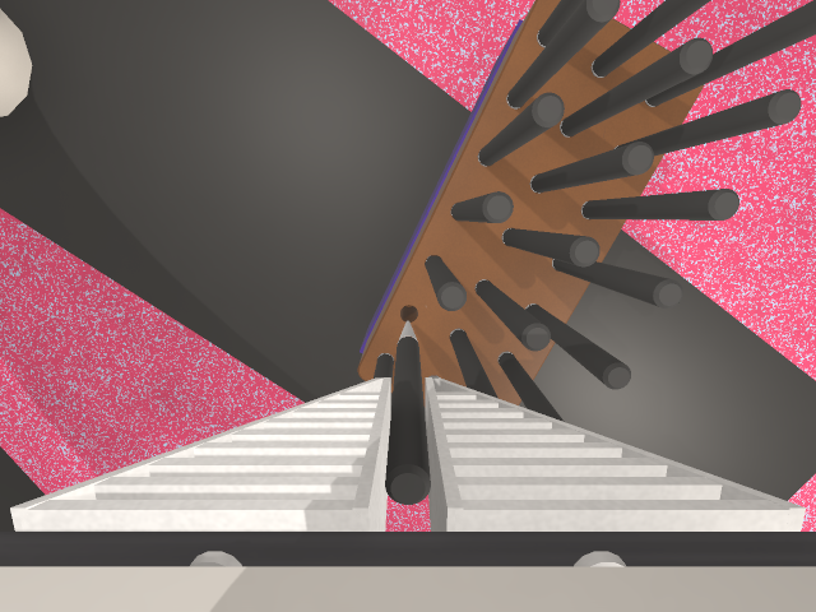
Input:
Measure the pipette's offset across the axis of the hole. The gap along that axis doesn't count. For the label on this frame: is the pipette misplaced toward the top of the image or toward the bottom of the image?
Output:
Bottom
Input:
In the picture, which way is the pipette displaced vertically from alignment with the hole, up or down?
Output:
Down
